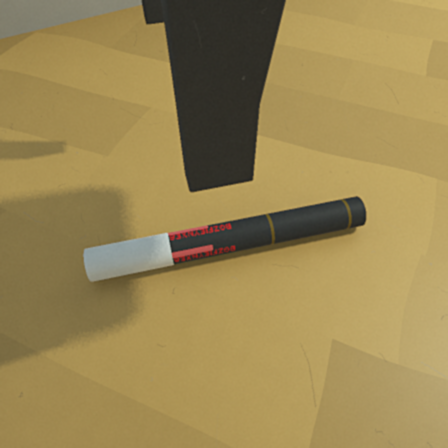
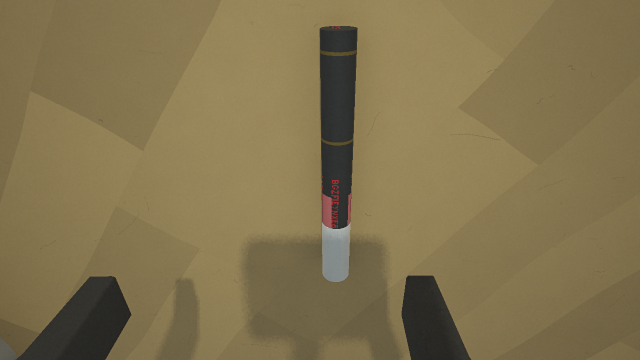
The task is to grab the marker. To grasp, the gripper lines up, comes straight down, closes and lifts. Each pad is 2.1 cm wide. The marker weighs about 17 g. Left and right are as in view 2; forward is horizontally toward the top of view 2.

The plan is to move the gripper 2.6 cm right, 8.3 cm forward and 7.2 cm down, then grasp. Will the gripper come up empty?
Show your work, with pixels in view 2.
Open fingertips: (214, 24) and (457, 18)
Their height above the table: 0.8 cm
Way in: clear.
The fingers overlap it by 0.8 cm from their tips.
Width at the pads: 1.5 cm
Once gripped, the pads press on it about 5° from head-on.
Weight: about 17 g
Center of mass: (336, 174), 6.8 cm horizontally from the middle of where it's gripped
The pads can hold that.
Answer: No.

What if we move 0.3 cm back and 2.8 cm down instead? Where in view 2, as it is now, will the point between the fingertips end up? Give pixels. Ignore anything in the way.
(273, 251)

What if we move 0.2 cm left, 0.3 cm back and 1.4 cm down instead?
(262, 273)

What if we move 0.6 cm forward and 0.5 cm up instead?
(258, 297)

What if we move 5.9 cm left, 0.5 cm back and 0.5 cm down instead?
(110, 292)

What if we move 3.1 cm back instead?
(268, 350)

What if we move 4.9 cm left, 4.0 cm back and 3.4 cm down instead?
(182, 297)

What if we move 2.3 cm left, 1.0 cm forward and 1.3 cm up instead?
(180, 306)
